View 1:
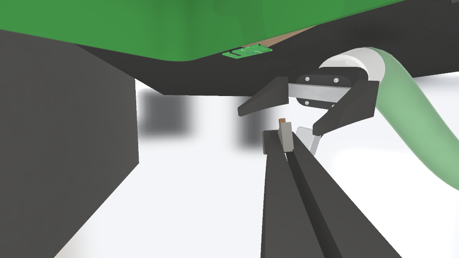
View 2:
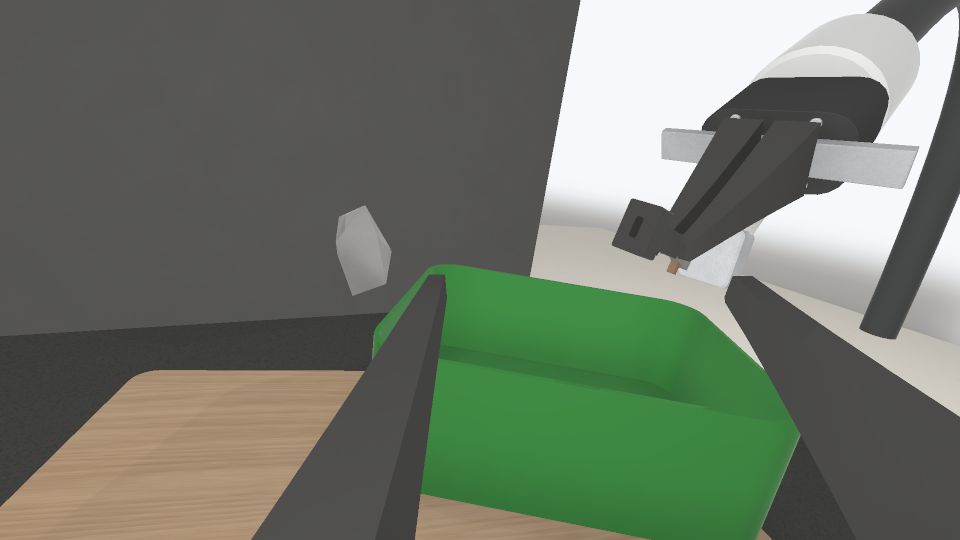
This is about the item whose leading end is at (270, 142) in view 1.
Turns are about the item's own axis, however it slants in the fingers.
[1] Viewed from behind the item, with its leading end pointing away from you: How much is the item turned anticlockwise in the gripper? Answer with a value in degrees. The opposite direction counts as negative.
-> 4

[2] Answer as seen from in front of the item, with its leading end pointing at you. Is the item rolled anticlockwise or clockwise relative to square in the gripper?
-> Clockwise

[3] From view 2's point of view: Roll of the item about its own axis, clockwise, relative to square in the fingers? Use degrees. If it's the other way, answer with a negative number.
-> 4

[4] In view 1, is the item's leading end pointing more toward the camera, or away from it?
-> Away

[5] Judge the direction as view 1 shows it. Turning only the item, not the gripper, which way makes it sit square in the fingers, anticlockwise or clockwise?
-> Clockwise
